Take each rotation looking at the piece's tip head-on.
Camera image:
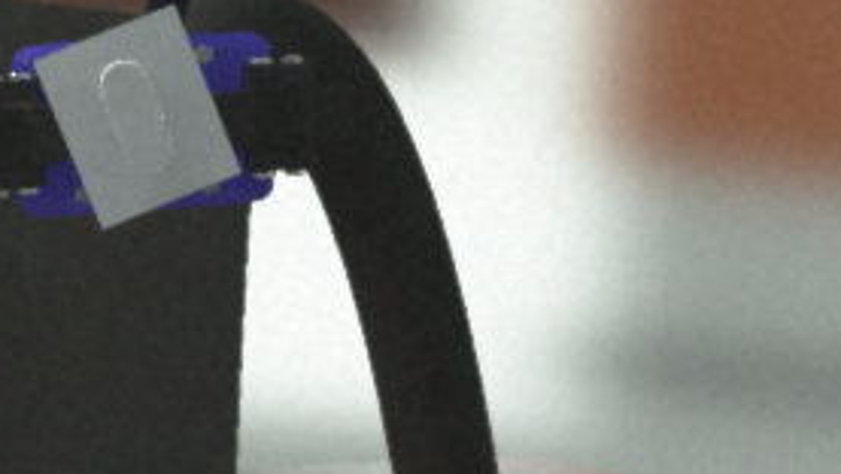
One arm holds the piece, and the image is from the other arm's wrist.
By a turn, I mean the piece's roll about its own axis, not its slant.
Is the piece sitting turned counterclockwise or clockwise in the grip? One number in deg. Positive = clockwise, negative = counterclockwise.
-19
